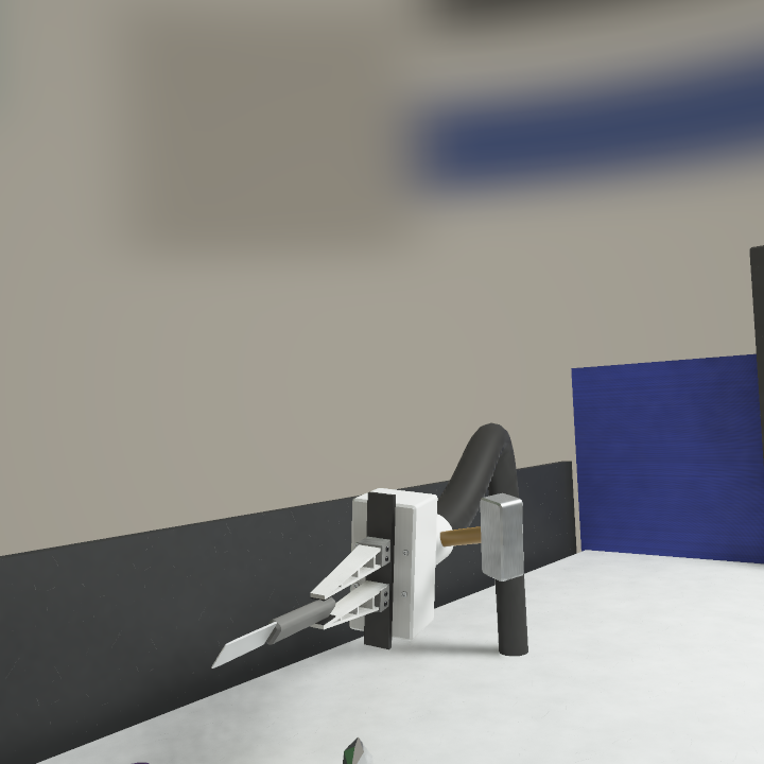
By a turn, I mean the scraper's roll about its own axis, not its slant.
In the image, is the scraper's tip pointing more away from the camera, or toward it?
toward

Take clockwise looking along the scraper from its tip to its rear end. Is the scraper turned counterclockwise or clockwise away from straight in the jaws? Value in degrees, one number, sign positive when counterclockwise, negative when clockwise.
-31

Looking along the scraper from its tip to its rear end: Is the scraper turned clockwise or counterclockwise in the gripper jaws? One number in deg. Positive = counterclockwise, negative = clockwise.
-31
